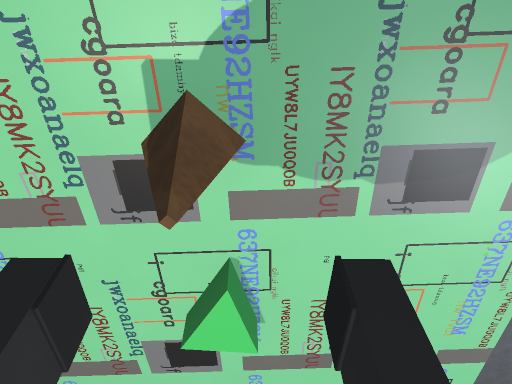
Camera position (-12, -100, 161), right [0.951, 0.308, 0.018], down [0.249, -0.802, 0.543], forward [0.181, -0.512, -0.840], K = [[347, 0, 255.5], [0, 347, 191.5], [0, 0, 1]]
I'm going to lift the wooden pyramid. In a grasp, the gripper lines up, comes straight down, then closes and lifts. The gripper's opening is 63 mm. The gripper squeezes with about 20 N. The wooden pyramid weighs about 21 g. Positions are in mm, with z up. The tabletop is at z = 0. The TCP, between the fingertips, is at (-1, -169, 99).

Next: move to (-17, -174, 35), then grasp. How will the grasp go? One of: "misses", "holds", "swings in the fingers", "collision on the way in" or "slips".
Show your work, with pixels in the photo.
Open fingertips: (104, 166) and (259, 168)
Their height above the table: 35 mm
Way in: clear.
The fingers overlap it by 30 mm from their tips.
Width at the pads: 27 mm
Once gripped, the pads press on it about 20° from head-on.
Weight: about 21 g
Center of mass: (188, 159), 2 mm horizontally from the middle of where it's gripped
The pads can hold that.
Answer: holds
